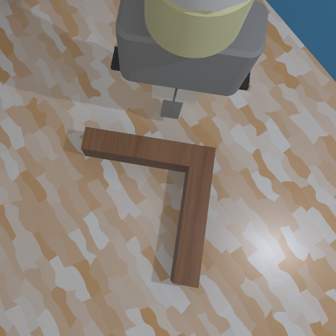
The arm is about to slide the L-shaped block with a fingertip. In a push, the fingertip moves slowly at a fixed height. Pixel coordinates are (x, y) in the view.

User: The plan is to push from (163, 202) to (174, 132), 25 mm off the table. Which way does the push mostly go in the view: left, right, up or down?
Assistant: up

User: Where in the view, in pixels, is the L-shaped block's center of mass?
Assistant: (167, 184)

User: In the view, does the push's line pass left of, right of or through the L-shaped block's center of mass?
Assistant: Through it

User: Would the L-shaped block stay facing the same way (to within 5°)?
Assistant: Yes.
